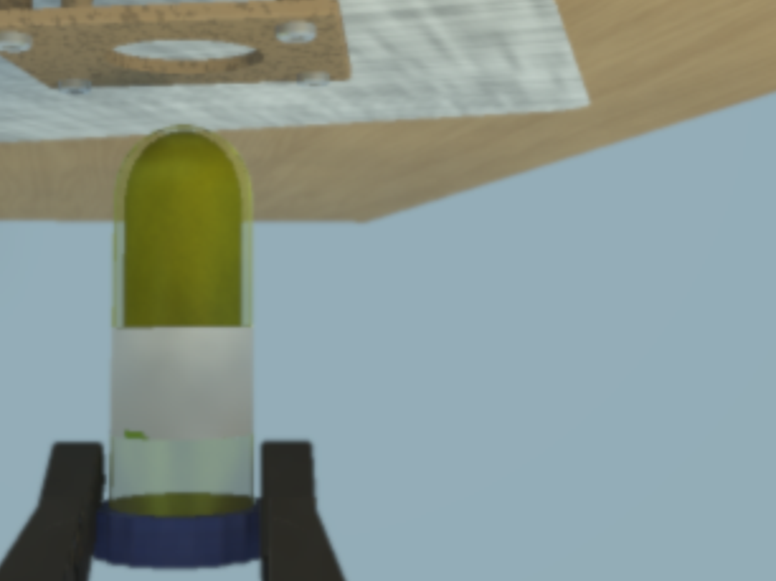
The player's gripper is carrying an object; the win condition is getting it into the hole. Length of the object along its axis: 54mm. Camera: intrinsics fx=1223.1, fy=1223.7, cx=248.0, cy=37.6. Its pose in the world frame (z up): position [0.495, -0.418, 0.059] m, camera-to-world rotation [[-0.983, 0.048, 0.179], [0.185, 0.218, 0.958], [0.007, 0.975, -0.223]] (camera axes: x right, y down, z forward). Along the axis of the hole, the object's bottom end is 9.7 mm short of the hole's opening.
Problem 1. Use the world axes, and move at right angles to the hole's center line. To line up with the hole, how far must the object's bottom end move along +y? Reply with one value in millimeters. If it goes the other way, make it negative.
1.0
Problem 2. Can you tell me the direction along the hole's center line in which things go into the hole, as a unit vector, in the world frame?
[0.00, 0.00, -1.00]
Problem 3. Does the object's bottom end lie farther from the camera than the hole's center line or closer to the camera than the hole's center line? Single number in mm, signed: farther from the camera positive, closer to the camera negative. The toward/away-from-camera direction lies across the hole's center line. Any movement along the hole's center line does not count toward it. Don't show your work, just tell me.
-1.0
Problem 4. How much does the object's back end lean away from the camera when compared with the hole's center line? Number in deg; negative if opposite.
0
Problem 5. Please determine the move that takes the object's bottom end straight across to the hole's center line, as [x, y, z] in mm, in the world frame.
[0.2, 1.0, 0.0]
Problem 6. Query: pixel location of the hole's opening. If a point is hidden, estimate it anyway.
[184, 57]
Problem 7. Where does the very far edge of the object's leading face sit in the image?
[183, 128]
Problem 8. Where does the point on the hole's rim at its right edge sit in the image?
[264, 58]
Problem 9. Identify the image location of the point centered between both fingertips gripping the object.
[182, 461]
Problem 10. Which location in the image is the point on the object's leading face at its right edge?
[197, 126]
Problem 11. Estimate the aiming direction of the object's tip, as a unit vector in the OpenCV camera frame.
[-0.01, -0.97, 0.22]
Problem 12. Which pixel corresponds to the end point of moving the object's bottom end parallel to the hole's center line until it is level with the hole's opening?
[183, 56]
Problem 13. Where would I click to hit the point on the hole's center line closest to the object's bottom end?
[184, 127]
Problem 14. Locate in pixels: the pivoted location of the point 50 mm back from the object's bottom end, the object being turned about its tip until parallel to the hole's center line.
[181, 520]
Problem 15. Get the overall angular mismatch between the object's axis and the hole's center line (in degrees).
0 degrees
